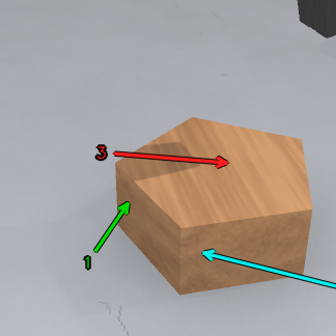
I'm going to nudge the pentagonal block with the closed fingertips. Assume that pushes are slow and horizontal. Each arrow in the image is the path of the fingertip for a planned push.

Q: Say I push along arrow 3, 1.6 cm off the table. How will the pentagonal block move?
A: It slides, and turns clockwise by about 30° (seen from above).
